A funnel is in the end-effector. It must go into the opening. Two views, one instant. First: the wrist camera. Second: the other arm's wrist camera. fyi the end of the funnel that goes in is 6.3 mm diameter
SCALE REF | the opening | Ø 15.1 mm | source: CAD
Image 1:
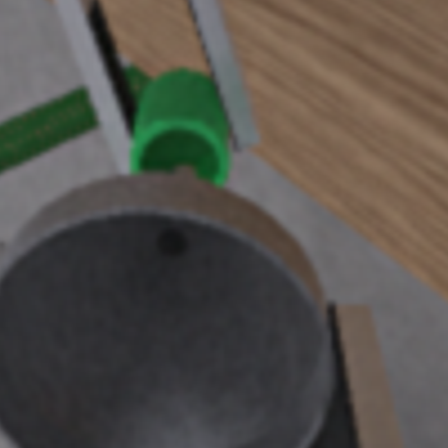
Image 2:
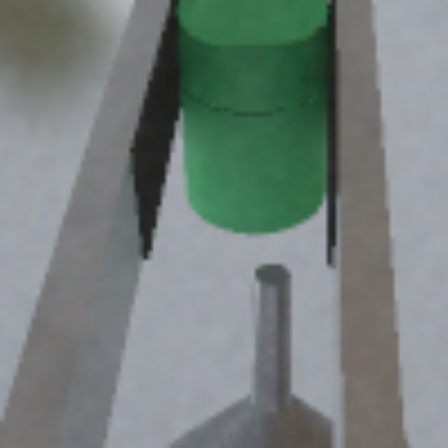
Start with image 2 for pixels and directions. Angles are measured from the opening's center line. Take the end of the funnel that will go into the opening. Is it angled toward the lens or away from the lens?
Away from the lens
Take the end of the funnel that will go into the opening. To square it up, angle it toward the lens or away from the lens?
Toward the lens
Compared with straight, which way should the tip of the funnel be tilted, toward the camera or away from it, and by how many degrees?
Toward the camera, 3.6°
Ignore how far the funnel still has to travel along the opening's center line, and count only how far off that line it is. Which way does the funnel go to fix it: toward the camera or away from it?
Away from the camera, 3.0 mm.
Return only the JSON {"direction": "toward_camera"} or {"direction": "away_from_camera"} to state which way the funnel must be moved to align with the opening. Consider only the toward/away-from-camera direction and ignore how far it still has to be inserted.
{"direction": "away_from_camera"}
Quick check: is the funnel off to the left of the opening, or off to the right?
It's off to the right.
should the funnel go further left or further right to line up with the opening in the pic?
further left
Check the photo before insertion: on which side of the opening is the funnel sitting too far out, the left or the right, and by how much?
The right, 2.0 mm
